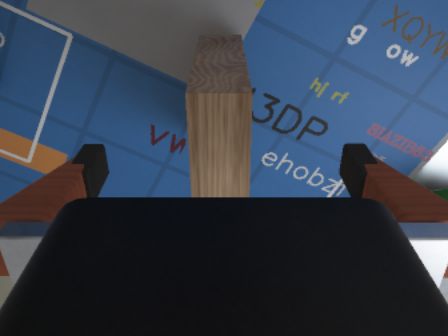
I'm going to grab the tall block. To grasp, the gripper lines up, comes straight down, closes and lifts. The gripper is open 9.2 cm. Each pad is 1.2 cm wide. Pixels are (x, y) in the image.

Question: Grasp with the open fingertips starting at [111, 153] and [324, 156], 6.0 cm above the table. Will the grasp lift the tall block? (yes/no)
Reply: yes
